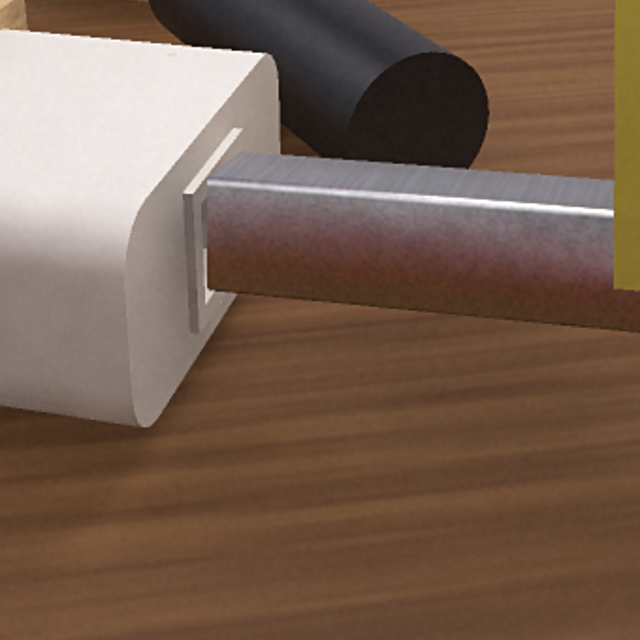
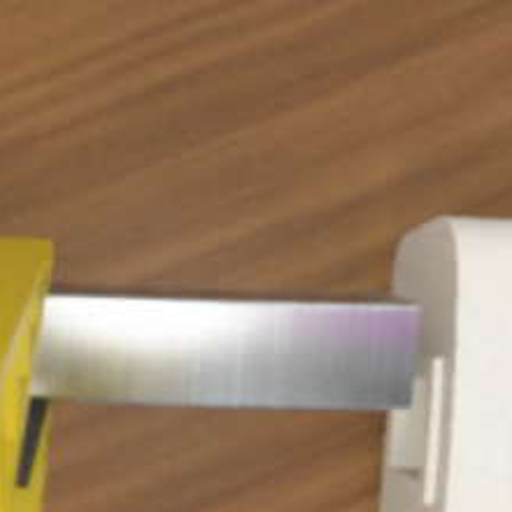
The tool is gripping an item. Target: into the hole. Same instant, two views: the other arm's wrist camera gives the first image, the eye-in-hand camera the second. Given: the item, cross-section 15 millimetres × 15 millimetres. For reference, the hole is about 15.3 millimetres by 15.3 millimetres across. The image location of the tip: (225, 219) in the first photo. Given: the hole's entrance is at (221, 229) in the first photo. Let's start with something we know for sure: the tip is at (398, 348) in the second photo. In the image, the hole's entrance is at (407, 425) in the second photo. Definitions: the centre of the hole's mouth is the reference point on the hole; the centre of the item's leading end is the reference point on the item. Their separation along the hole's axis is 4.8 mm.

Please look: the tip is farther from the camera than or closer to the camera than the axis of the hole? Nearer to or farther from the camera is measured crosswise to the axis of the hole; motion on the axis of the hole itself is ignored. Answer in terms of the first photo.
Closer
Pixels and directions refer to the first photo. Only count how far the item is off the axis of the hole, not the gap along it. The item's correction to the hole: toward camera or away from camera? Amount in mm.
Away from camera, 14.3 mm.
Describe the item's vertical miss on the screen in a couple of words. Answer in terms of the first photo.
Too far up
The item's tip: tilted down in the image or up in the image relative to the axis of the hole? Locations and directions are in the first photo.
Down
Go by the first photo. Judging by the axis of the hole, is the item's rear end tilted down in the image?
No
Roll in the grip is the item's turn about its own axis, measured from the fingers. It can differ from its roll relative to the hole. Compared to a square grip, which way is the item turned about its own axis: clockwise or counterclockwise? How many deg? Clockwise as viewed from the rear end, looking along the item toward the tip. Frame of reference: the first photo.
Counterclockwise, 15.5°
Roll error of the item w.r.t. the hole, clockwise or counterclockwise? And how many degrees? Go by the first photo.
Clockwise, 10.9°
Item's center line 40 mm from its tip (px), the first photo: (535, 246)
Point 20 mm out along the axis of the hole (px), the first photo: (362, 246)
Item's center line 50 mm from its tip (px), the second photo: (54, 338)
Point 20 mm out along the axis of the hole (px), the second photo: (283, 423)
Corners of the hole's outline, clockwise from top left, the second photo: (395, 376), (426, 378), (419, 481), (389, 467)
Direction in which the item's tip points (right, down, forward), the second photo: [1.00, 0.04, -0.09]
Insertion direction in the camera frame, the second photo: [0.99, 0.05, -0.12]
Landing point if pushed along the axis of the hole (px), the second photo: (428, 349)
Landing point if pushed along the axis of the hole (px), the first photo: (190, 215)
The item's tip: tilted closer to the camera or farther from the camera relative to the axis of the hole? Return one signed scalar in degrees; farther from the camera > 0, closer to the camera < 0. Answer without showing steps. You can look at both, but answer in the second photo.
1.4
